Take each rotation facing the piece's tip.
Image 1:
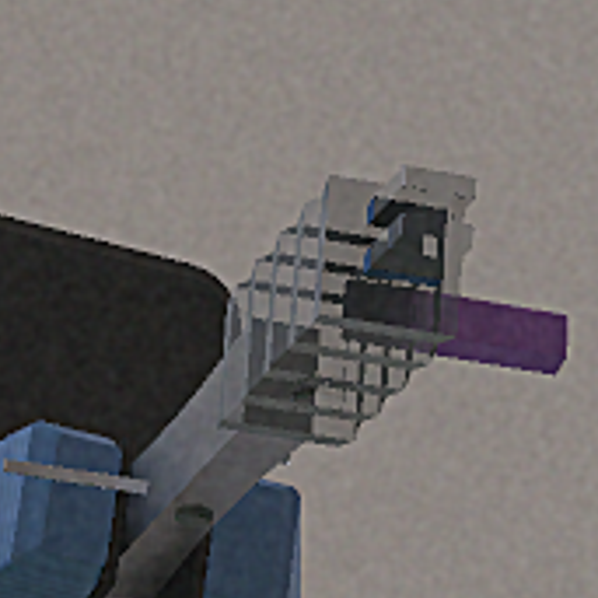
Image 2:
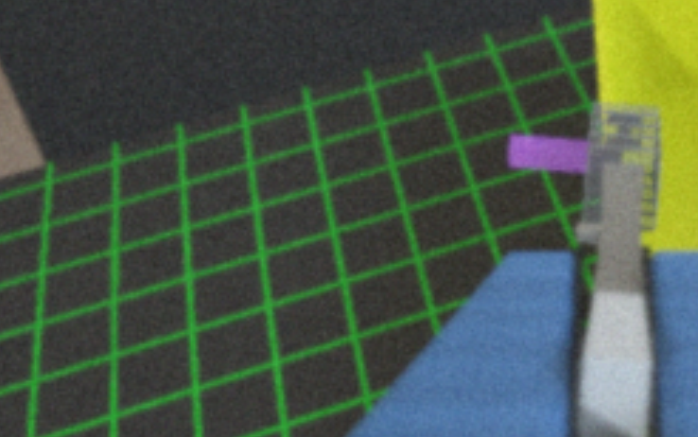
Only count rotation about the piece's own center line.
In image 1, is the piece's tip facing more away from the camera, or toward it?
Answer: Toward
